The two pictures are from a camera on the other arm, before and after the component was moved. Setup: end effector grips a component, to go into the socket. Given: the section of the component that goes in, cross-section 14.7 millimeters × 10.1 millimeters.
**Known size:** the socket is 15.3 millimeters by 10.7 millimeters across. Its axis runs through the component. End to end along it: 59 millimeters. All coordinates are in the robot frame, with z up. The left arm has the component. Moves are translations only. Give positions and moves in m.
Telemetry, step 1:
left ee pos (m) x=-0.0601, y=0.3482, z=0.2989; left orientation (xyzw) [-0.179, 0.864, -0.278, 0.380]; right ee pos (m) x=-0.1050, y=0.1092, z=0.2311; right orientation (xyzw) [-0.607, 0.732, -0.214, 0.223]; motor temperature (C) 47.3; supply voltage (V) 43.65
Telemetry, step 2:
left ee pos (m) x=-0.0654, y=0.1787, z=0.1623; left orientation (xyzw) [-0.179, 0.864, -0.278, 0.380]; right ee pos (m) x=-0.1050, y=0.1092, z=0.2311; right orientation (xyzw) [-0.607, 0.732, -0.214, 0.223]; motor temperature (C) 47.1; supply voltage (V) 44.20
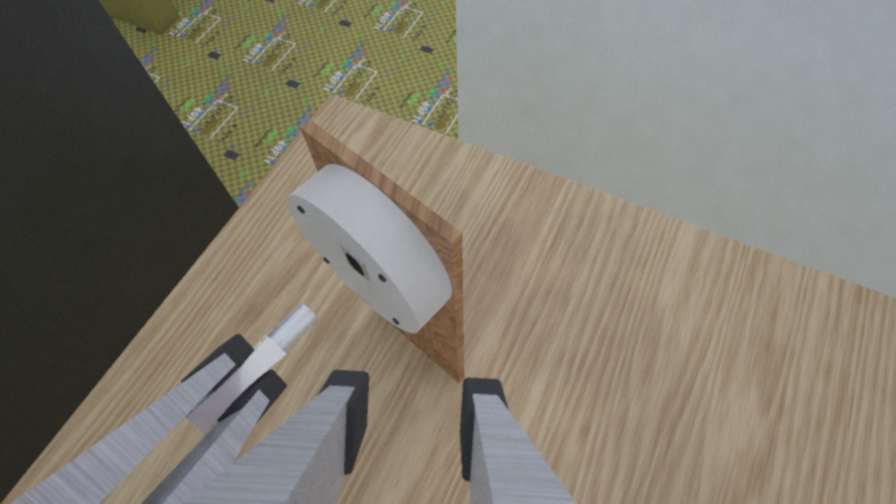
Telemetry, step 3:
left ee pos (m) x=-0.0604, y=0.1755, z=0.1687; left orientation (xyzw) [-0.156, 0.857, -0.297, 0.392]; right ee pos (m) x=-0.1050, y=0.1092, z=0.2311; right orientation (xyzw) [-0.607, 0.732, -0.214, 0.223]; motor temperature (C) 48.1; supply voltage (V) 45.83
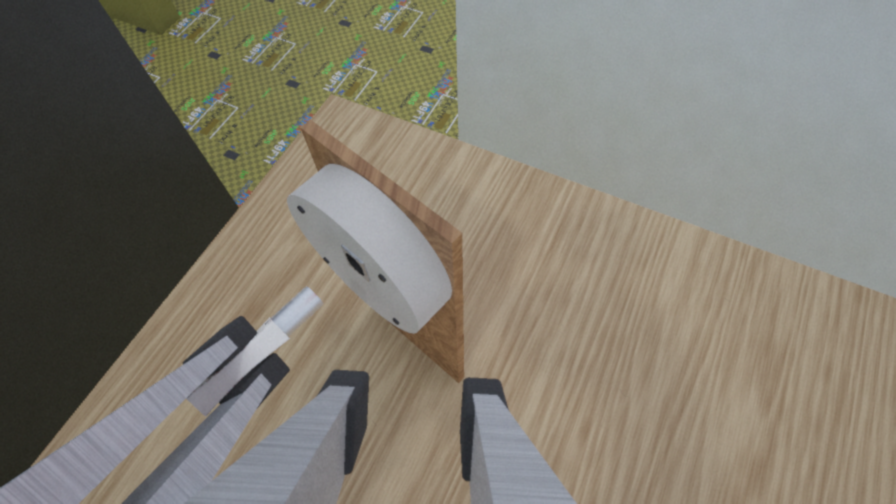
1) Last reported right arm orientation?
[-0.607, 0.732, -0.214, 0.223]
